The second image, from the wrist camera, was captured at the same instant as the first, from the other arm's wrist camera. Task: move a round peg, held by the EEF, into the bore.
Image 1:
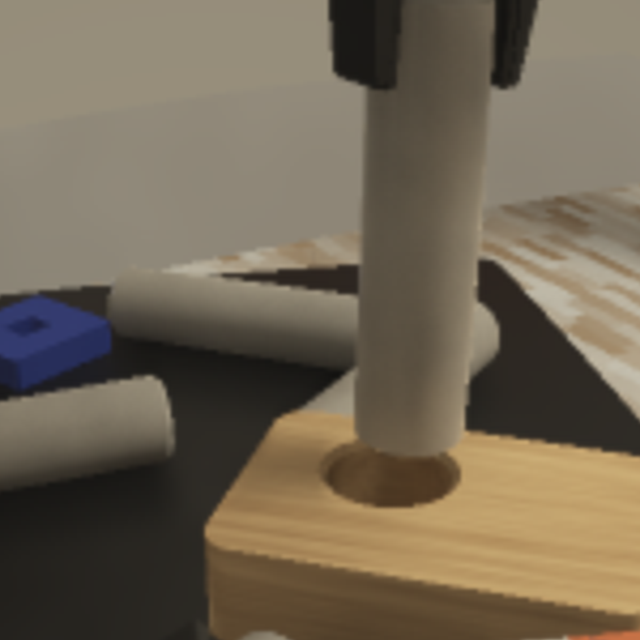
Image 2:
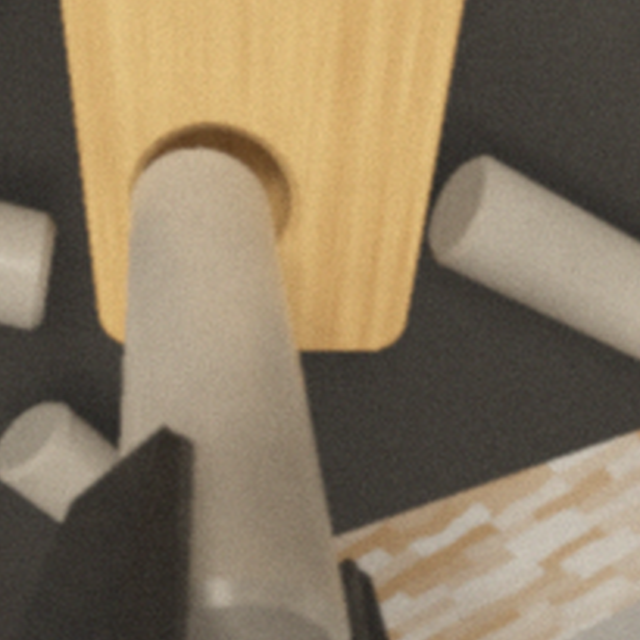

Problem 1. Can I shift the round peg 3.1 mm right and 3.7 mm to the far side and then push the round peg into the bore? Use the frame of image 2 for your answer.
Yes. It's already straight, so go ahead.
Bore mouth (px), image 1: (390, 470)
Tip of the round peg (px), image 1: (407, 435)
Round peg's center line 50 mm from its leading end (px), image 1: (420, 244)
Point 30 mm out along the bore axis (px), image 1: (393, 360)
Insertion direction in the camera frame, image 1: [0.05, 0.83, 0.56]
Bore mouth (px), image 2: (216, 208)
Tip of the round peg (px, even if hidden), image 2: (201, 213)
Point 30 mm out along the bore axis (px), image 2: (223, 290)
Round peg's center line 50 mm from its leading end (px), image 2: (212, 363)
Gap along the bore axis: 8.7 mm
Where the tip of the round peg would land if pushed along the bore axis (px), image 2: (200, 191)
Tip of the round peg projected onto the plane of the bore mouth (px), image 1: (406, 466)
